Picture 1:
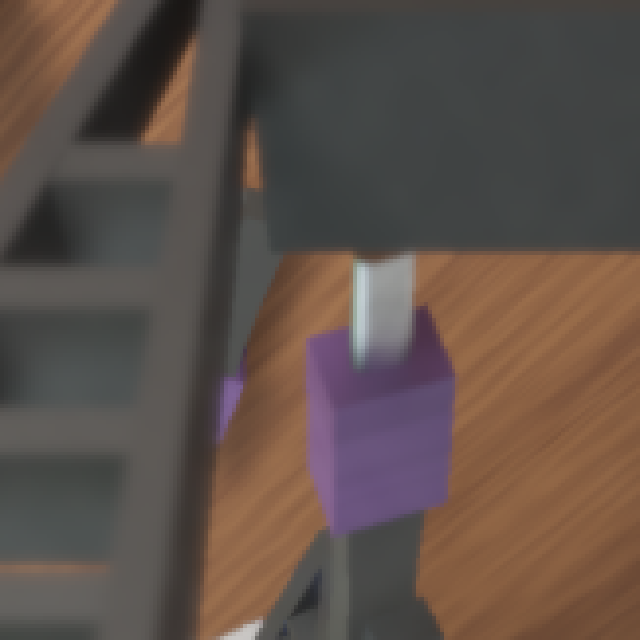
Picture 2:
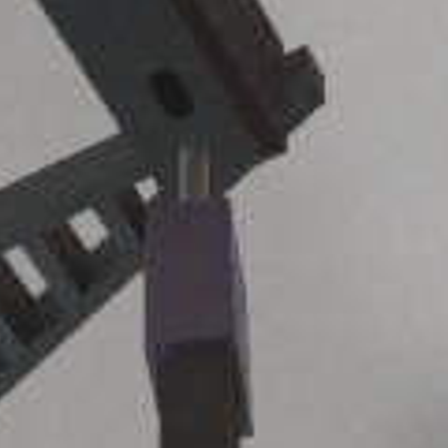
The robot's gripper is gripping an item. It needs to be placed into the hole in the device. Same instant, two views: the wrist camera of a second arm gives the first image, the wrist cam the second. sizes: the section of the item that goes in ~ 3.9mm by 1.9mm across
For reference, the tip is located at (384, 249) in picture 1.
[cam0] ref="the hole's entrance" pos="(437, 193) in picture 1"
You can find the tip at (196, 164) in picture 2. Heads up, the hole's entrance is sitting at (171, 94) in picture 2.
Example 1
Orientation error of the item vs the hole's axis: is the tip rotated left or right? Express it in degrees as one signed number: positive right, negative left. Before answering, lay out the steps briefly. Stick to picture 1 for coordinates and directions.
Tip at (384, 249)
30 mm back along its center line: (376, 504)
If it were straight, that would be at (401, 504)
The difference has a component of 24.7 px left
At about 14.15 px/mm, that's 24.7 / 14.15 = 1.7 mm
Its back end leans asin(1.7 / 30) = 3° that way, so its tip points right
Answer: 3

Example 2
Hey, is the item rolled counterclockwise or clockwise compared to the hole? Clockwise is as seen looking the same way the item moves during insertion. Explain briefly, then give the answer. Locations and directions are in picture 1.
Across its tip, its midline runs from (354, 257) to (414, 241)
Matched to the hole, that would run from (352, 248) to (416, 250)
So it's rolled about 20° clockwise
Answer: clockwise

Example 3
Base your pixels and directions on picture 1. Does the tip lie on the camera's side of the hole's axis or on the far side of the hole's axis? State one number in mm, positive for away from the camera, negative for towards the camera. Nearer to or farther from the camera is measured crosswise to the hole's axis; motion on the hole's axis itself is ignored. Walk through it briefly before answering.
Picture 1: tip at (384, 249), hole at (437, 193)
Picture 2: tip at (196, 164), hole at (171, 94)
Let g be the gap along the axis, d the offset away from picture 1's camera, and s the offset to the right in picture 1
s ≈ -3.3 mm
In picture 1 it looks 3.2 mm out along the axis: 0.62 g - 0.79 d - 0.02 s = 3.2
In picture 2 it looks 2.1 mm across the axis (right is positive): 0.87 d - 0.49 s = 2.1
Solving: g = 5.8 mm, d = 0.6 mm
Answer: 0.6

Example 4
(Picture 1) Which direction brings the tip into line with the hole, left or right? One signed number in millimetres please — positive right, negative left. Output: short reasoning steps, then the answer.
Tip at (384, 249), hole at (437, 193)
Gap along the axis ≈ 5.9 mm
Pushed straight in, it lands at (380, 188)
Its miss has a component of 56.8 px left
Scale that way ≈ 17.31 px/mm
Offset = 56.8 / 17.31 = 3.3 mm
Answer: 3.3

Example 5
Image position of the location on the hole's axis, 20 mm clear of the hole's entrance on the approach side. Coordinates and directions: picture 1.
(443, 384)

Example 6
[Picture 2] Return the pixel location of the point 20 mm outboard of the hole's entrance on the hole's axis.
(162, 229)

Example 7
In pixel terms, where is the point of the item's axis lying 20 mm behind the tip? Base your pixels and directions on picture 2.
(198, 324)

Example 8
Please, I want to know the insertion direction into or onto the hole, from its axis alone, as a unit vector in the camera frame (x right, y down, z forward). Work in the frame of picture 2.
[0.01, -0.64, 0.77]

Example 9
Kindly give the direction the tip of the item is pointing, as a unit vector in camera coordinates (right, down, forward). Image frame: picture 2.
[-0.01, -0.68, 0.74]

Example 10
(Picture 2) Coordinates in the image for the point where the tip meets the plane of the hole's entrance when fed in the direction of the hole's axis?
(197, 127)

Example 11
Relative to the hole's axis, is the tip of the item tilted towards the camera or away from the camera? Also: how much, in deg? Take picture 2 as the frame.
3 degrees towards

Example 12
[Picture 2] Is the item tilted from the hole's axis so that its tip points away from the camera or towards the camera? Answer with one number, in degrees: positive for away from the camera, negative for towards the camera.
-3
